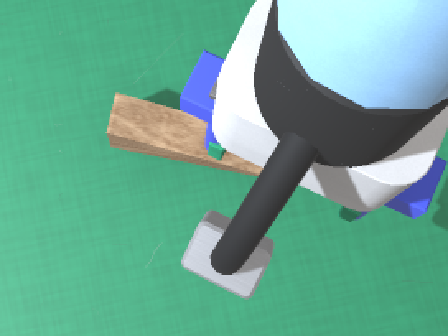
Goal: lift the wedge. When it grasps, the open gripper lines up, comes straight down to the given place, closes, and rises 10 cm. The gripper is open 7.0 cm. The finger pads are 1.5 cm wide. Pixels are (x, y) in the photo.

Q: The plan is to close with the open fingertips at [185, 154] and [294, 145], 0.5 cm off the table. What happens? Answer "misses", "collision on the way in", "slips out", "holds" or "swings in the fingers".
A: collision on the way in
